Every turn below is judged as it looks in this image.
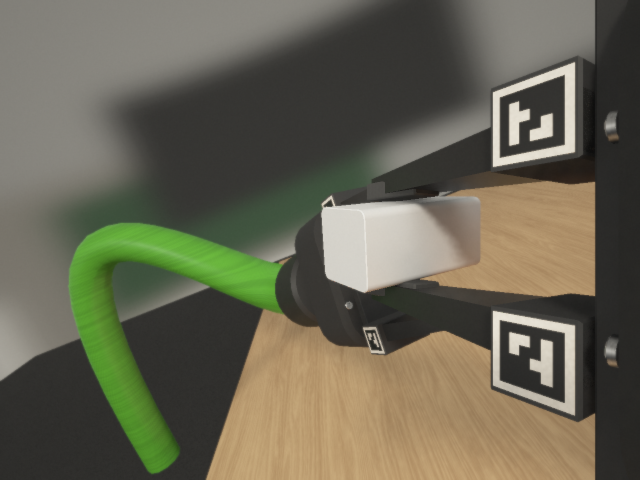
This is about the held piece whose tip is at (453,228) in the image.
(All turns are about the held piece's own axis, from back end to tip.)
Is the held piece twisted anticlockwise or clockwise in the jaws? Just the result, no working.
Clockwise
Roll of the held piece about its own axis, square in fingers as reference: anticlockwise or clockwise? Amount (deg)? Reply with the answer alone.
Clockwise, 6 deg
